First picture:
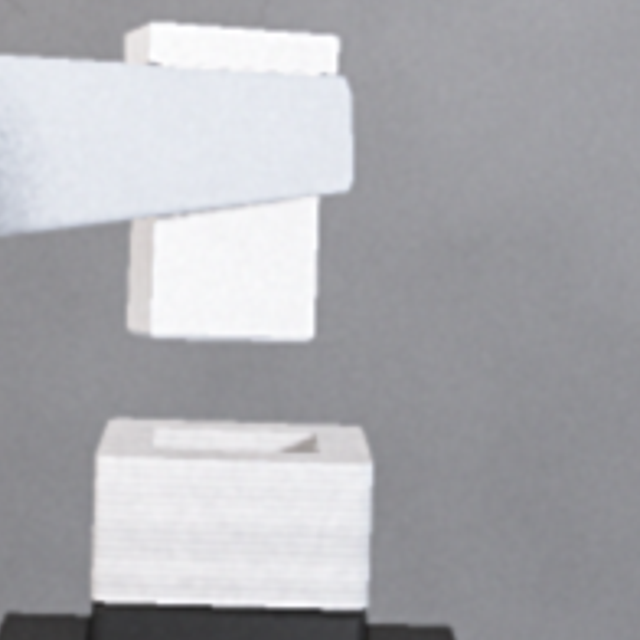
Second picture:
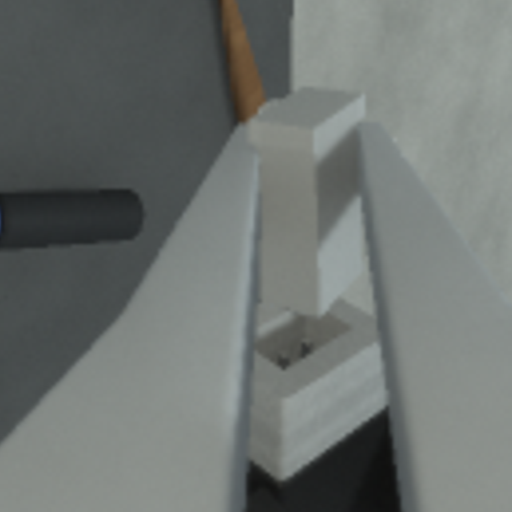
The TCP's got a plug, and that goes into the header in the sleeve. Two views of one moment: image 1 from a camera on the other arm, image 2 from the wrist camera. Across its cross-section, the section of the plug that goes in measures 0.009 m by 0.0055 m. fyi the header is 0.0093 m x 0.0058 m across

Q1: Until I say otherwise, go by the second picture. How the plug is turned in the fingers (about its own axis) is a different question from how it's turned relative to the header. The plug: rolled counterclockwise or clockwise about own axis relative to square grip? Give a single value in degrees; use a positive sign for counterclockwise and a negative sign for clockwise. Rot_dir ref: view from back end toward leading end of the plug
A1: -26.5
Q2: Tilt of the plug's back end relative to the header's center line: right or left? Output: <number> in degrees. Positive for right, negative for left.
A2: -4.3
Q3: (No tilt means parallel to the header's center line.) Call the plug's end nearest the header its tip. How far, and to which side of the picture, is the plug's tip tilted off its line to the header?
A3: 4.3° to the right
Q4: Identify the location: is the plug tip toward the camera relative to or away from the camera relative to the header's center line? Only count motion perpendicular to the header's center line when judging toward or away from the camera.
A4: toward
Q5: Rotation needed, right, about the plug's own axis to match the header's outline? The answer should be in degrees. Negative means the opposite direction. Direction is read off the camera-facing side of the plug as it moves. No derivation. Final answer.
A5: -16.5
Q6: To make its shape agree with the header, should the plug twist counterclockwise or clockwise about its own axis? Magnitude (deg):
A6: 16.5° clockwise
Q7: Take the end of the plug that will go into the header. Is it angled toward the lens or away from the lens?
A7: Toward the lens
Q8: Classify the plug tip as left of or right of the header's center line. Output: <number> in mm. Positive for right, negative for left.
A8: 1
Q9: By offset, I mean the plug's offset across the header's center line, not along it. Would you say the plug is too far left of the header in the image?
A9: No
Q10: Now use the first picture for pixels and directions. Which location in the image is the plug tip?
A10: [218, 337]
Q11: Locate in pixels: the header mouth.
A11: [235, 440]
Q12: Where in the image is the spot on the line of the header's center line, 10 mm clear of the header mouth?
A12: [241, 261]
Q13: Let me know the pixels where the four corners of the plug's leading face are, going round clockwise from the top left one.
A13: [126, 333], [281, 337], [312, 342], [150, 338]
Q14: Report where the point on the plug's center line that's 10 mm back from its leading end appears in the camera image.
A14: [226, 154]
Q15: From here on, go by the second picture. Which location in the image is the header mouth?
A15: [296, 333]
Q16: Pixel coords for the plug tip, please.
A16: [313, 289]
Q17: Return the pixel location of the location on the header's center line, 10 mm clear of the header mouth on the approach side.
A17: [301, 231]
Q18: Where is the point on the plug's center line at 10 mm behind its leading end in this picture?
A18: [310, 179]
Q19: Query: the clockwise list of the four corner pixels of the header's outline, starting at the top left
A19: [237, 339], [307, 300], [353, 327], [283, 370]
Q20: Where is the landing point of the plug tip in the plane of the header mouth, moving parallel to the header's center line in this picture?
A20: [310, 352]
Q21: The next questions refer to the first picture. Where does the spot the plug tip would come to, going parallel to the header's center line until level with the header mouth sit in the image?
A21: [214, 449]
